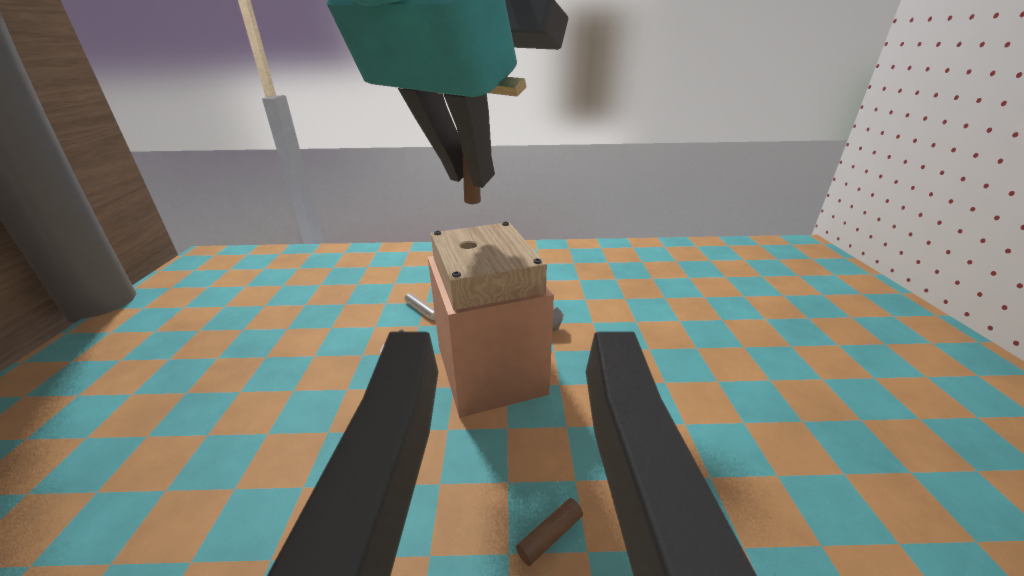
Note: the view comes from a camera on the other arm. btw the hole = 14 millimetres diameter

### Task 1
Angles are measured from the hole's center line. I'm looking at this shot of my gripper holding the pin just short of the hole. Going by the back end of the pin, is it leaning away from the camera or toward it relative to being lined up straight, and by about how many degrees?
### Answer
Toward the camera, 6°
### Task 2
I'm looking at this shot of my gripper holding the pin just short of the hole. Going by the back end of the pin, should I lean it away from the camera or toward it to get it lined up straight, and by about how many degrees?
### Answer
Away from the camera, 6°
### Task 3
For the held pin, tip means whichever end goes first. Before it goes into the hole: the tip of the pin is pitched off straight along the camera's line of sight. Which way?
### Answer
Away from the lens
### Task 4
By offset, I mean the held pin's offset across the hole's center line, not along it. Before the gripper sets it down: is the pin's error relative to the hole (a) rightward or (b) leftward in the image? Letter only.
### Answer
a
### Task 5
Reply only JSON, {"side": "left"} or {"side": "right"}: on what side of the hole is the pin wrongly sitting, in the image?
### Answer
{"side": "right"}
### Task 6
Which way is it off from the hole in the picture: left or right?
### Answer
Right
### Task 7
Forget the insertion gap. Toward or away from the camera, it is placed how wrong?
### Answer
Too far away from the camera
